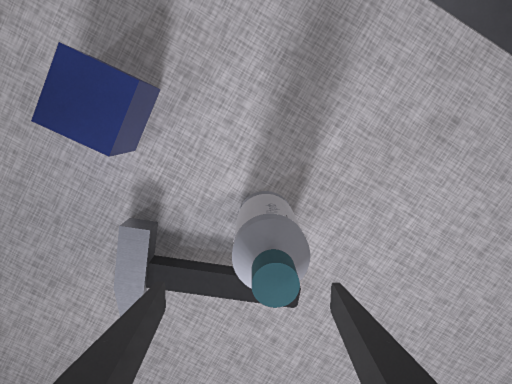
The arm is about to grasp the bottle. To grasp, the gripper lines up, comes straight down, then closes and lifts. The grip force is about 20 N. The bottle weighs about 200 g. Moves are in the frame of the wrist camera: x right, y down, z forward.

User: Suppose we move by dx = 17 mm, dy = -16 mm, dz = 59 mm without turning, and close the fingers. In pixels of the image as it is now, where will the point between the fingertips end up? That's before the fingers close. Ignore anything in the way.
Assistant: [277, 241]

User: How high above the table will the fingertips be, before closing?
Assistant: 124 mm

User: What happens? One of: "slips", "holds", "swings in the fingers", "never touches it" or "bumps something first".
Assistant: slips
